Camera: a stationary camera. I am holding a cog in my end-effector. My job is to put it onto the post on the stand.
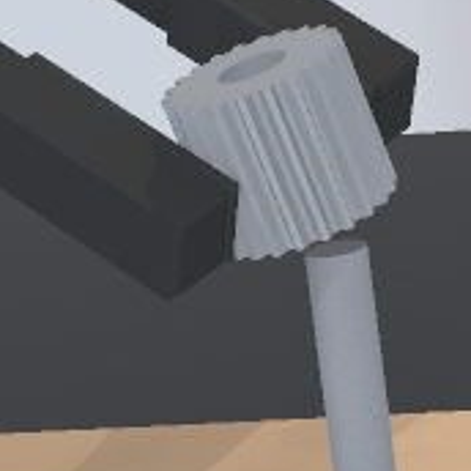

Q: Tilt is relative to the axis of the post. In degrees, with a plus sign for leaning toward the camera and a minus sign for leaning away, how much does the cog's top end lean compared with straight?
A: +7°

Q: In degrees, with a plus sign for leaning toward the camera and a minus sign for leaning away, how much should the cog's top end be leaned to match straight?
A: -7°

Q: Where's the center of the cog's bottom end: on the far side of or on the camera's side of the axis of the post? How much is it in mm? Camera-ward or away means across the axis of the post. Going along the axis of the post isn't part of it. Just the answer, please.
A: Camera's side, 1 mm

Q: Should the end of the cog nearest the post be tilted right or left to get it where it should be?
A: left

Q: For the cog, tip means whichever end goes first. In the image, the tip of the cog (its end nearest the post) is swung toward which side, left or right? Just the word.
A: right

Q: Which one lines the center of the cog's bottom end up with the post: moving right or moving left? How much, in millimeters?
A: Right, 3 mm

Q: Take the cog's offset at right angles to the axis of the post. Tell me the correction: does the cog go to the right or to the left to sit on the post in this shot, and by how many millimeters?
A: To the right, 3 millimeters
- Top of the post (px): (335, 248)
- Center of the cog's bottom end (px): (310, 213)
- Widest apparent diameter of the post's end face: 63 px
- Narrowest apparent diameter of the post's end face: 15 px
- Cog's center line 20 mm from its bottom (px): (258, 83)
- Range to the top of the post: 36.1 cm
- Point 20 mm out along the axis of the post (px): (317, 106)
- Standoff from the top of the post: 6 mm
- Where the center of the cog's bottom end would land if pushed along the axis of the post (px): (315, 253)
